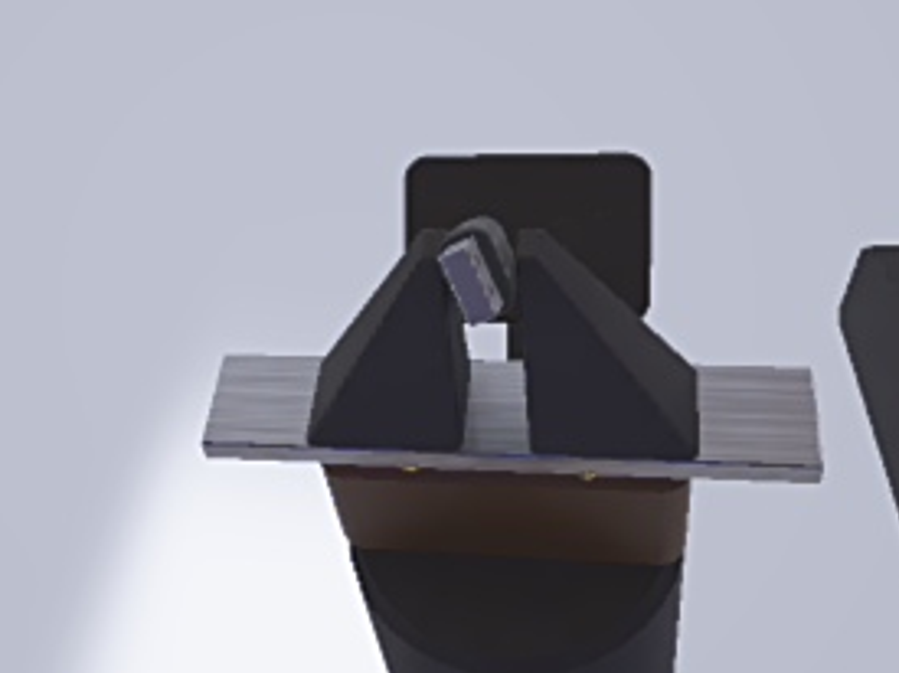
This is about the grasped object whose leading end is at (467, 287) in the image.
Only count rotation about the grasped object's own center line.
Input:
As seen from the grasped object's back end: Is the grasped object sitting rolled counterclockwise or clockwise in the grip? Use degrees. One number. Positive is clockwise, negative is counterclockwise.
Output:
24
